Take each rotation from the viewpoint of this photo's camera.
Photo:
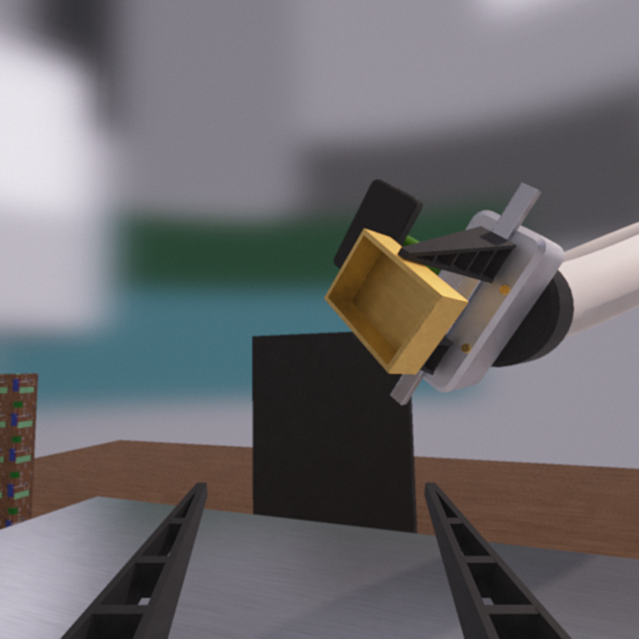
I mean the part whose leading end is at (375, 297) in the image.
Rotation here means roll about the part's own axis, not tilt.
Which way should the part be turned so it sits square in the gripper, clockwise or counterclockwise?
counterclockwise
